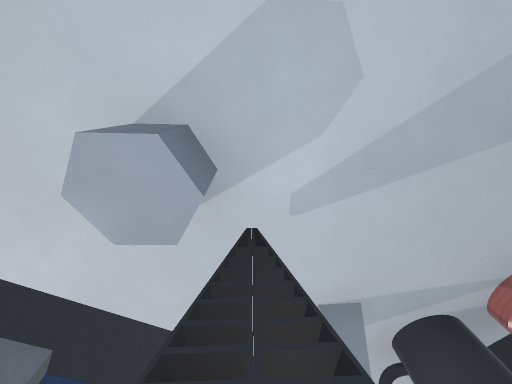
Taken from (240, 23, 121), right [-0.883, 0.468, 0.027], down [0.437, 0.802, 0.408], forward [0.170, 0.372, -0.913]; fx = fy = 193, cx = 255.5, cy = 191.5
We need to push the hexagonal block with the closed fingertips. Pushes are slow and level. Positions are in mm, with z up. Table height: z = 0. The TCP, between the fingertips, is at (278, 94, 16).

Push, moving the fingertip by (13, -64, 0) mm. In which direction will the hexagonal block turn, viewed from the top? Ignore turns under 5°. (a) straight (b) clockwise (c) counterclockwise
c
